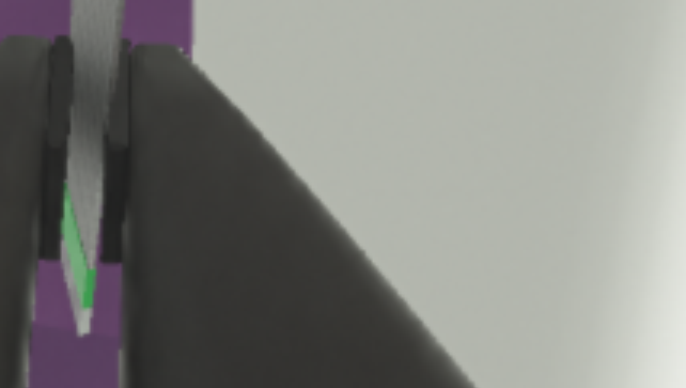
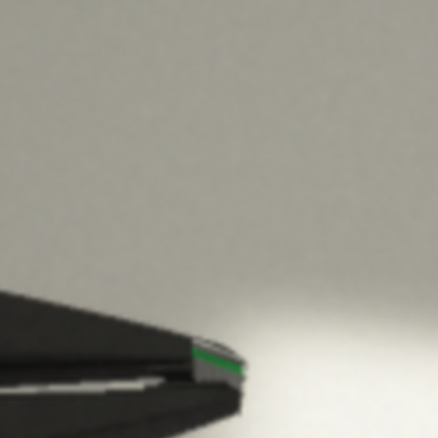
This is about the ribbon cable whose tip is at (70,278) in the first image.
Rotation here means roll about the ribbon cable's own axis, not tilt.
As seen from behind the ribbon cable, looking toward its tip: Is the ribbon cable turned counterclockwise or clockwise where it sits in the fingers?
Counterclockwise

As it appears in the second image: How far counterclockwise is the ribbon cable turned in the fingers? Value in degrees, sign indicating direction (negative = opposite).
-15

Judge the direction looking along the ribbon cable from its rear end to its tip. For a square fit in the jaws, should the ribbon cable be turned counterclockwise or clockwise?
Clockwise

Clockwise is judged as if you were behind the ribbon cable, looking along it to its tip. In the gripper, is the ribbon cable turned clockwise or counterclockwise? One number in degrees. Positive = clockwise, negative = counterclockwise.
-15
